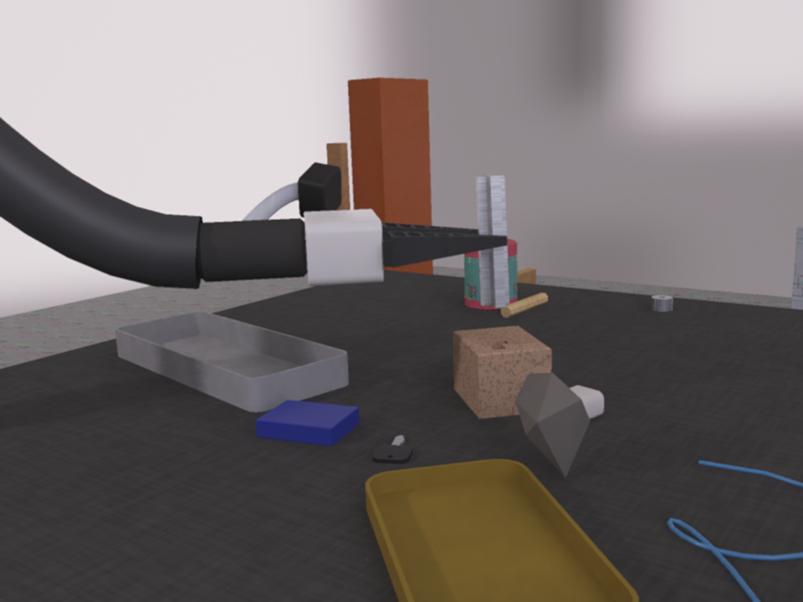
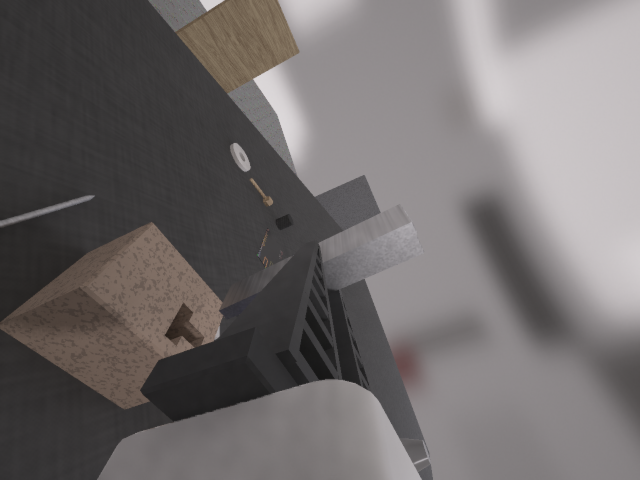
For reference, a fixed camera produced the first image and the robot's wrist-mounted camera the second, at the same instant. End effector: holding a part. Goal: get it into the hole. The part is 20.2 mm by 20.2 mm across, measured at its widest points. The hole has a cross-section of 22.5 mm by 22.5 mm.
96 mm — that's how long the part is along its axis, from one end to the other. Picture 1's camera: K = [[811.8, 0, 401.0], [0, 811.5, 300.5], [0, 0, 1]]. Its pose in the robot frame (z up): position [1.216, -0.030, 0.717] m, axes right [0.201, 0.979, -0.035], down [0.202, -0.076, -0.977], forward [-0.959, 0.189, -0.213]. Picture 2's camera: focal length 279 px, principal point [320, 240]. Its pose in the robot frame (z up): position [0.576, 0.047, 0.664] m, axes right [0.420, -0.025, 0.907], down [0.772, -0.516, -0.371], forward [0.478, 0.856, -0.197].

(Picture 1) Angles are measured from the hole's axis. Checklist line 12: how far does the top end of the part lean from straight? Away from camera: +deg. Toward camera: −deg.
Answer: 4°
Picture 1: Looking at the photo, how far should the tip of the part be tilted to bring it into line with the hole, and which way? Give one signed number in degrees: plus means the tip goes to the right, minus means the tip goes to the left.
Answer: -2°
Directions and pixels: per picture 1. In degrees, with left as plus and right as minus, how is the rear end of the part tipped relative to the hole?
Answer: +2°
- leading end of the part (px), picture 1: [497, 306]
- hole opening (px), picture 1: [495, 345]
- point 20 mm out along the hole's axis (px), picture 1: [495, 319]
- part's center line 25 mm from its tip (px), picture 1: [496, 272]
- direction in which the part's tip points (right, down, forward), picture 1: [0.06, 0.99, 0.14]
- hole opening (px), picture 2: [188, 331]
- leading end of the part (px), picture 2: [236, 310]
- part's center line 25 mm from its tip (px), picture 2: [277, 292]
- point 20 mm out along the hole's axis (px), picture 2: [220, 319]
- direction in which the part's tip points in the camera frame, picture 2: [-0.87, 0.42, 0.24]
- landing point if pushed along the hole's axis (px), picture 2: [189, 328]
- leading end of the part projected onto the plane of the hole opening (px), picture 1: [497, 345]
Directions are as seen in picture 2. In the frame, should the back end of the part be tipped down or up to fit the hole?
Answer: down
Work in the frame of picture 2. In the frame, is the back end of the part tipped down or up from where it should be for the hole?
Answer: up
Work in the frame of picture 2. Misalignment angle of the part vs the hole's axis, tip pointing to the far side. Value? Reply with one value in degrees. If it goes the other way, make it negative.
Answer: 3
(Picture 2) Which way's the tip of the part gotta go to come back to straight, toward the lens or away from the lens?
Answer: Toward
